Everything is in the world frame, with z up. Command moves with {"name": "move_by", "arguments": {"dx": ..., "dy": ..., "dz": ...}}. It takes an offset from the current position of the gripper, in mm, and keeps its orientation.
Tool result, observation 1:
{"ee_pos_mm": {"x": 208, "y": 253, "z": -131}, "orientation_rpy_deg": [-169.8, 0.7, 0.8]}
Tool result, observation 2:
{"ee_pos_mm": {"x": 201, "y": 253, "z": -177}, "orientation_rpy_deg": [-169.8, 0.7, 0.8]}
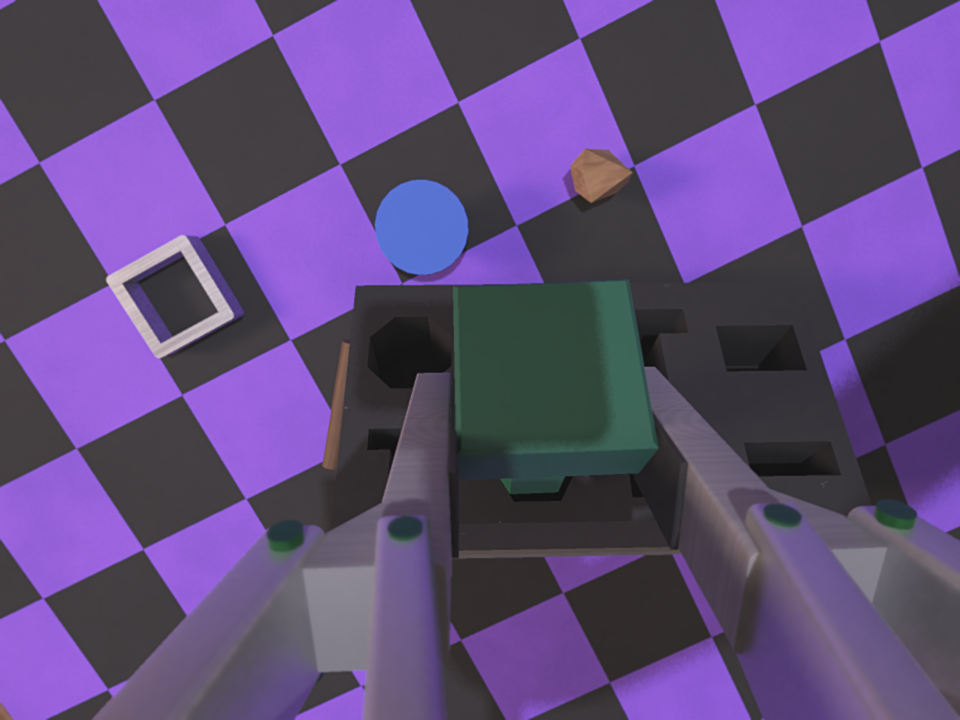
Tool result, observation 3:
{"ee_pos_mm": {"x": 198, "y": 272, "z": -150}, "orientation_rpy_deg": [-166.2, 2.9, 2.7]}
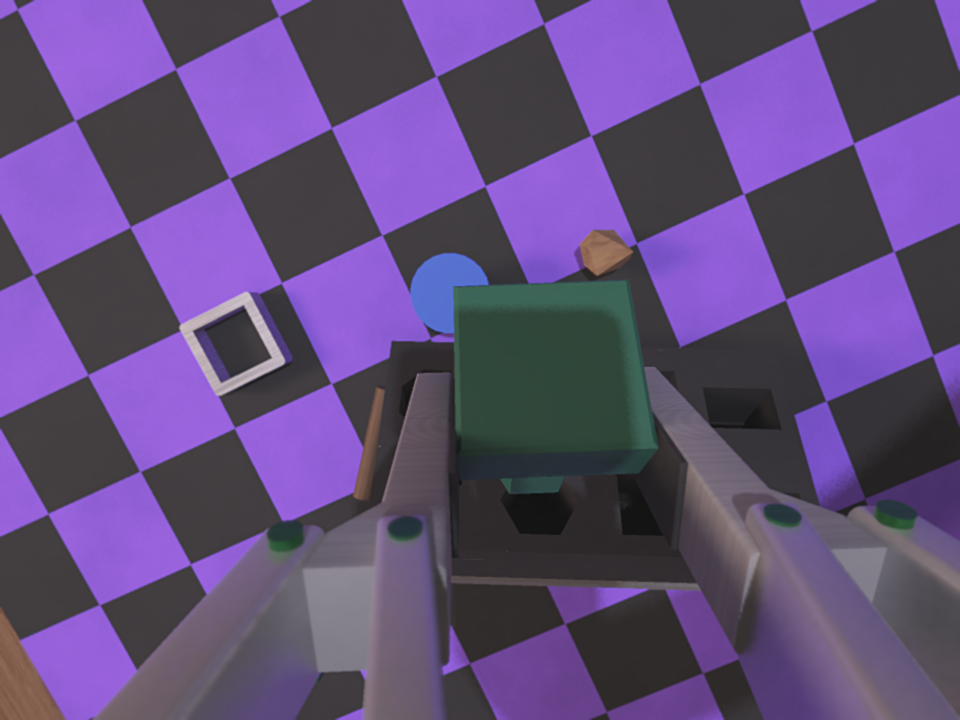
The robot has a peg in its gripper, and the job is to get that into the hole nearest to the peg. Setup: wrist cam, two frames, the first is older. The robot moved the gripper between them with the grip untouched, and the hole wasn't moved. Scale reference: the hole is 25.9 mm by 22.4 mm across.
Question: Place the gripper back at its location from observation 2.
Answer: {"name": "move_by", "arguments": {"dx": 3, "dy": -19, "dz": -27}}
